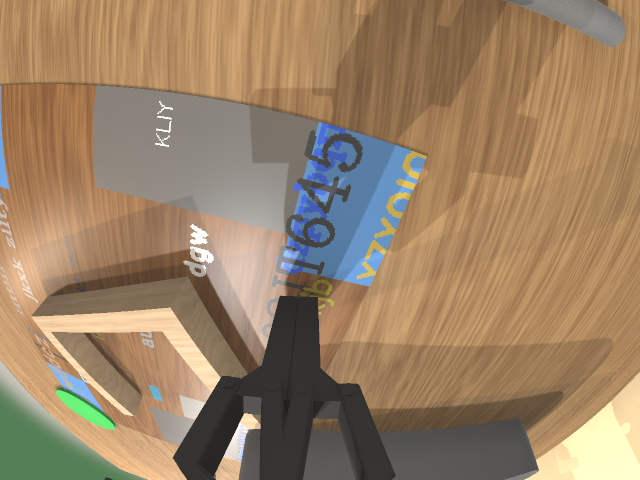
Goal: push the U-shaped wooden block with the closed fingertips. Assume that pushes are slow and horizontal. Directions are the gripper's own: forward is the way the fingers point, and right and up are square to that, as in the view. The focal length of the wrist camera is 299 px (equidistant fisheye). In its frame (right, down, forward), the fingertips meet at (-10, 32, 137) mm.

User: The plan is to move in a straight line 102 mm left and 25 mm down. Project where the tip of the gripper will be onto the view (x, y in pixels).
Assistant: (133, 323)

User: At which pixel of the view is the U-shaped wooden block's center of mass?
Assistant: (129, 352)

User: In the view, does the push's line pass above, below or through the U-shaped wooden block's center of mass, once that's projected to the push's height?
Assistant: Above it

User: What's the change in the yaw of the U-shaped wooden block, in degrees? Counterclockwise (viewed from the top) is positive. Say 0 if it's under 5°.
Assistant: 9
